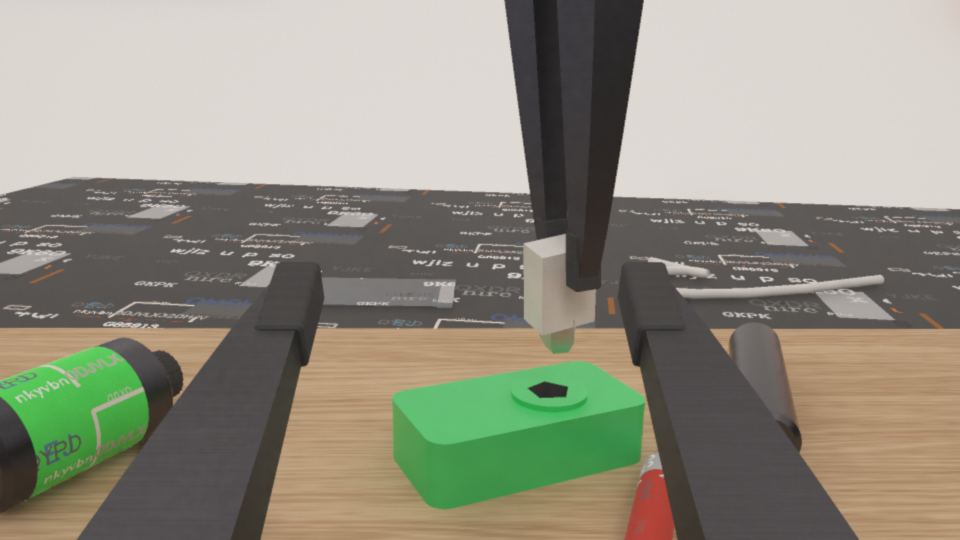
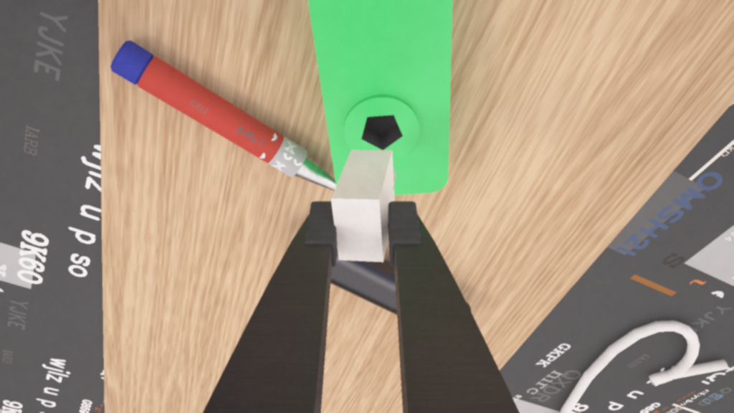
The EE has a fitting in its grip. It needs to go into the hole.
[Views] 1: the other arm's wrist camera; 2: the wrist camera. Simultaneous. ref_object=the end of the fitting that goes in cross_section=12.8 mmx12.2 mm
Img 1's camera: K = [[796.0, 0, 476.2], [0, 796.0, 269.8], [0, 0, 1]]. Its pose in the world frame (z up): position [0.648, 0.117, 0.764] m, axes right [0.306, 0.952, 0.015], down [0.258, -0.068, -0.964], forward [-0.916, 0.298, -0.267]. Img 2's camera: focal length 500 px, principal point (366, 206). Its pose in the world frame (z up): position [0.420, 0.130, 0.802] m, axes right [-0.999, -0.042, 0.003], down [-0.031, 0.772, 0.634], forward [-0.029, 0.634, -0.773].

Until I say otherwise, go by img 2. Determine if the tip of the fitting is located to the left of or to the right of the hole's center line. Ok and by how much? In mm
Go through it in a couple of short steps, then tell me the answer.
Tip at (378, 162), hole at (381, 131)
Gap along the axis ≈ 16.2 mm
Pushed straight in, it lands at (377, 137)
Its miss has a component of 4.2 px to the left
Scale that way ≈ 2.81 px/mm
Offset = 4.2 / 2.81 = 1.5 mm
Answer: left, 1.5 mm
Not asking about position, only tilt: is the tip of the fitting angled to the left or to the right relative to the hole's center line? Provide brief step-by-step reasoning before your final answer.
Tip at (378, 162)
30 mm back along its center line: (363, 212)
If it were straight, that would be at (380, 222)
The difference has a component of 16.5 px to the left
At about 3.52 px/mm, that's 16.5 / 3.52 = 4.7 mm
Its back end leans asin(4.7 / 30) = 9° that way, so its tip points to the right
Answer: right
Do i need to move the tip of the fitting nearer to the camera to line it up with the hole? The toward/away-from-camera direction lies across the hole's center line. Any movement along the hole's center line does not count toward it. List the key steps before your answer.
Img 2: tip at (378, 162), hole at (381, 131)
Img 1: tip at (558, 347), hole at (549, 390)
Let g be the gap along the axis, d the offset away from img 2's camera, and s the offset to the right in img 2
s ≈ -1.5 mm
In img 2 it looks 10.2 mm out along the axis: 0.51 g + 0.86 d + 0.01 s = 10.2
In img 1 it looks 14.7 mm out along the axis: 0.91 g + 0.2 d + 0.35 s = 14.7
Solving: g = 16.2 mm, d = 2.2 mm
Answer: yes
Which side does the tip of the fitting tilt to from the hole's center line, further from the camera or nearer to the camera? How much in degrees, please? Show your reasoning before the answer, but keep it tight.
Tip at (378, 162)
30 mm back along its center line: (363, 212)
If it were straight, that would be at (380, 222)
The difference has a component of 9.4 px nearer to the camera
At about 2.67 px/mm, that's 9.4 / 2.67 = 3.5 mm
Its back end leans asin(3.5 / 30) = 7° that way, so its tip points further from the camera
Answer: further, 7°
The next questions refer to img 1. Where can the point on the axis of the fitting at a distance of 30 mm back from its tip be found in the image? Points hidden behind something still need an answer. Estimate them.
(559, 269)
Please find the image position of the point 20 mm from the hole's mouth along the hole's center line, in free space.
(551, 336)
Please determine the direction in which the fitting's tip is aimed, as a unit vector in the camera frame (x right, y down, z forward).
[0.03, 0.90, 0.44]
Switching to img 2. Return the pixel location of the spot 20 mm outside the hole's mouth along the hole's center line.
(383, 163)
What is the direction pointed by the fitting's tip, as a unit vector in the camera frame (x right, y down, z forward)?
[0.16, -0.54, 0.83]
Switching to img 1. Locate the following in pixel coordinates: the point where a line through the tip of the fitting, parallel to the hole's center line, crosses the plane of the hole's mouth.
(556, 390)
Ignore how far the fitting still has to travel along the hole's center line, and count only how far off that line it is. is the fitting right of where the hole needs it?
yes
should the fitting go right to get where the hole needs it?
no
